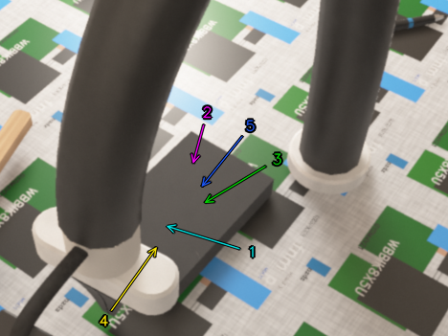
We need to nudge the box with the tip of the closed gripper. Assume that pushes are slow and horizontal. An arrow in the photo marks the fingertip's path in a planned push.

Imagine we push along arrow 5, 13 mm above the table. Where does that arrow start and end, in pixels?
From [242, 136] to [202, 185]

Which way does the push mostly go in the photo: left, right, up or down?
down

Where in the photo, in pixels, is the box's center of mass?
[181, 212]

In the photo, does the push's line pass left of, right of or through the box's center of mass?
Through it

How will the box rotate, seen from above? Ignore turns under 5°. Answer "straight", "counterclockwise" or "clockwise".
straight
